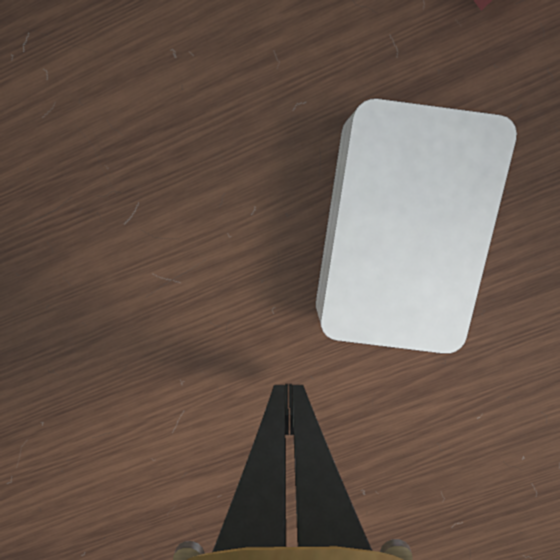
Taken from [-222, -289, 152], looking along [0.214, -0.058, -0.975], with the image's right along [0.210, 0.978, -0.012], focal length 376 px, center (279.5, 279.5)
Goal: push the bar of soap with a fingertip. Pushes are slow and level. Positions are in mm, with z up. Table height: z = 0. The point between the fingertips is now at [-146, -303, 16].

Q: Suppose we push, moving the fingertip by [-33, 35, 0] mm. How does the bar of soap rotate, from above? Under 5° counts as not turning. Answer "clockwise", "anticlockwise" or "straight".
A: straight
